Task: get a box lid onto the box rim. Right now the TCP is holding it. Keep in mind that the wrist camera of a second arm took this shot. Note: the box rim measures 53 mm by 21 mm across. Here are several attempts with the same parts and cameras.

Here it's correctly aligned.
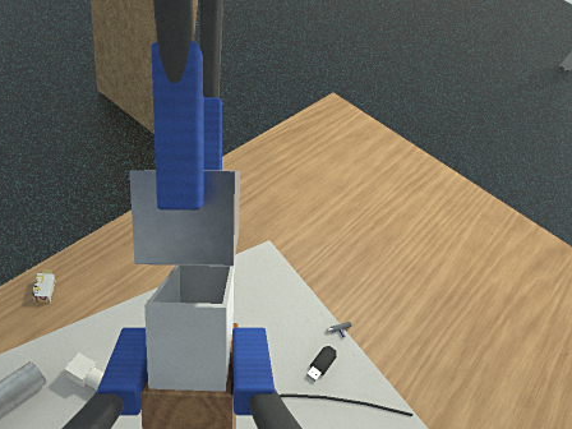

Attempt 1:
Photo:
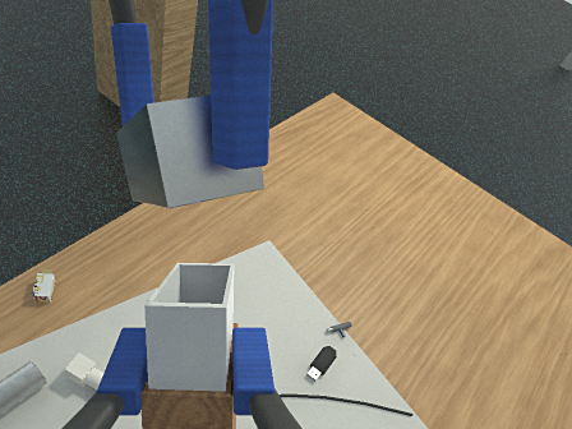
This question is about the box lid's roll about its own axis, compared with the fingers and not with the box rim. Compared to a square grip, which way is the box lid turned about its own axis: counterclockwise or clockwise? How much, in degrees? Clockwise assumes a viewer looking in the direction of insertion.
Clockwise, 7°

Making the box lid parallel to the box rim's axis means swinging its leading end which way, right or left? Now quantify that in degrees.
Left, 10°

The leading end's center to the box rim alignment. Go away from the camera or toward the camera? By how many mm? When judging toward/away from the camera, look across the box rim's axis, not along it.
Away, 0.5 mm

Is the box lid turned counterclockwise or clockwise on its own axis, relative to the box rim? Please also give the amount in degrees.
Counterclockwise, 23°

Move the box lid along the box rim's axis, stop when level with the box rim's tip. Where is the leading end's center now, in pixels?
[188, 281]
